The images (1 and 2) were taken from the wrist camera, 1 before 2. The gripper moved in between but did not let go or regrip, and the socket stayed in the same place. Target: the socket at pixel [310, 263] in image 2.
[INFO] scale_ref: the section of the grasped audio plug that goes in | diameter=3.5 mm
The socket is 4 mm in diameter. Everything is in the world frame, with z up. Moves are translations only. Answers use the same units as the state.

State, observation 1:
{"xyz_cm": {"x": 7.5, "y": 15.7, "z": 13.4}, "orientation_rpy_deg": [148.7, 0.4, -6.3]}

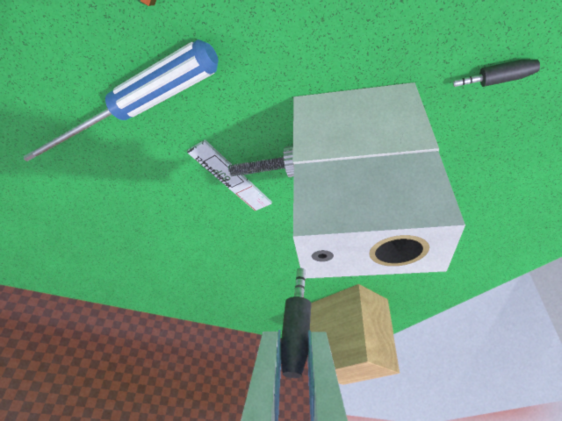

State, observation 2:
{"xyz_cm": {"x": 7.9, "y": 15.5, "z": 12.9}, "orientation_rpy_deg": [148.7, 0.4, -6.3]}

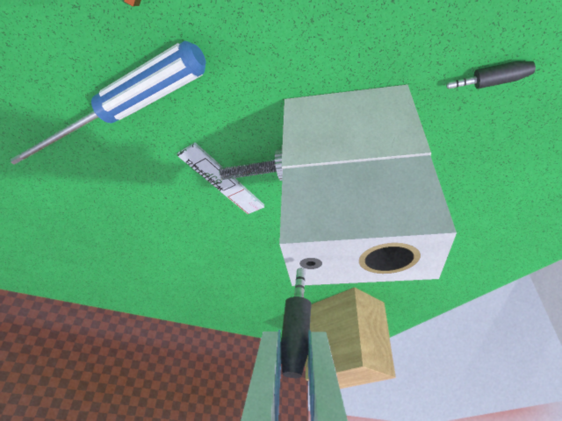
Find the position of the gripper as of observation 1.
{"x": 7.5, "y": 15.7, "z": 13.4}
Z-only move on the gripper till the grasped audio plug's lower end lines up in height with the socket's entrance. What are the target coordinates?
{"x": 7.9, "y": 15.5, "z": 12.3}
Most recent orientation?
[148.7, 0.4, -6.3]
